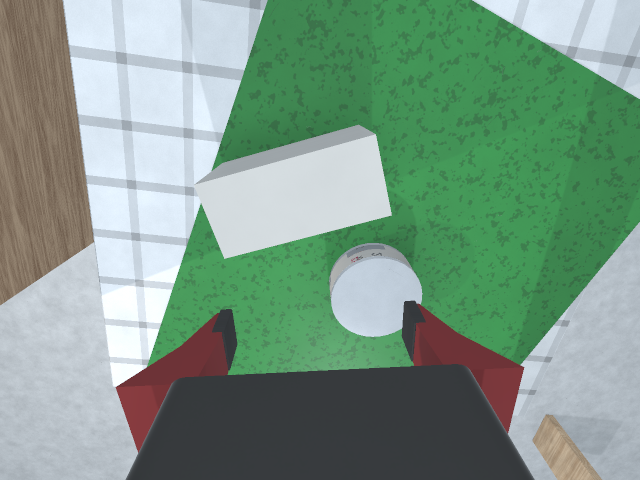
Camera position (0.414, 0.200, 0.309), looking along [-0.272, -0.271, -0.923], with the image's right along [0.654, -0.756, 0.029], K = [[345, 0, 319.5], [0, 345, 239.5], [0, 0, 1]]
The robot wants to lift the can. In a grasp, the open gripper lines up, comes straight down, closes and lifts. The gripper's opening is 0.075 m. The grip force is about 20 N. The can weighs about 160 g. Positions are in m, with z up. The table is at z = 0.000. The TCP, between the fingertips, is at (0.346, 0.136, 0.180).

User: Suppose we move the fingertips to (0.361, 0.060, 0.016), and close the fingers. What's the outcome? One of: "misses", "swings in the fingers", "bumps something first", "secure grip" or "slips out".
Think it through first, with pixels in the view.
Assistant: Open fingertips: (346, 251) and (426, 247)
Their height above the table: 0.016 m
Way in: a finger hits the can at (348, 269).
Answer: bumps something first

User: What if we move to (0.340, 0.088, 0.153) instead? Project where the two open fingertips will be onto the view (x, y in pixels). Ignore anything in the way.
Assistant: (308, 349) and (441, 343)

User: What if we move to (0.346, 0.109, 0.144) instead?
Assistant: (286, 312) and (418, 305)
